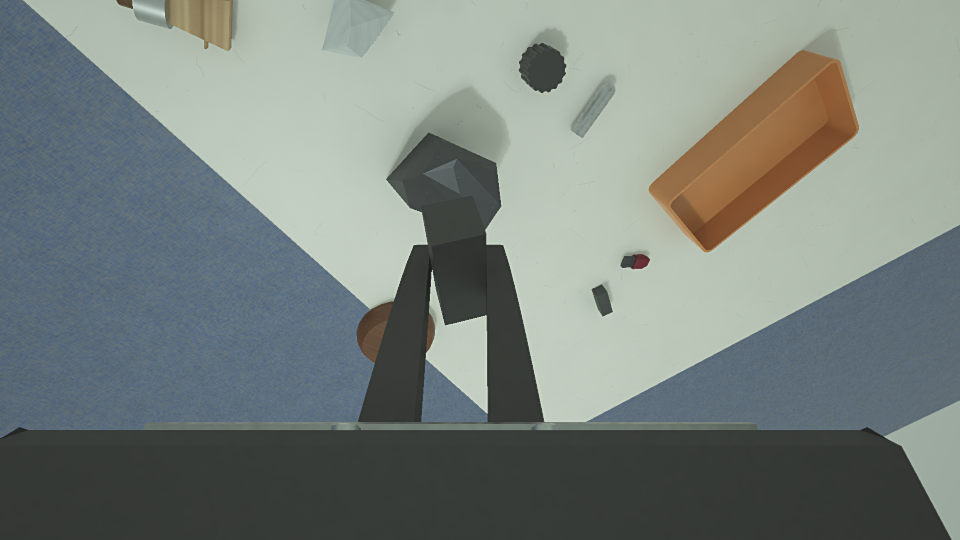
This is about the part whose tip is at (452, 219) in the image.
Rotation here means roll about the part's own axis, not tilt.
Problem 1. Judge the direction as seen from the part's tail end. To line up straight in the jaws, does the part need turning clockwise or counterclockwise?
Counterclockwise
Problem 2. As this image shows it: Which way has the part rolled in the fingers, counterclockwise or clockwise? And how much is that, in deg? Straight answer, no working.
Counterclockwise, 15°
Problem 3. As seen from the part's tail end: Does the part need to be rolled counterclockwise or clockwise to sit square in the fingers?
Counterclockwise
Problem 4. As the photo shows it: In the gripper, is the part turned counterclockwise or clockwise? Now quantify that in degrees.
Counterclockwise, 15°
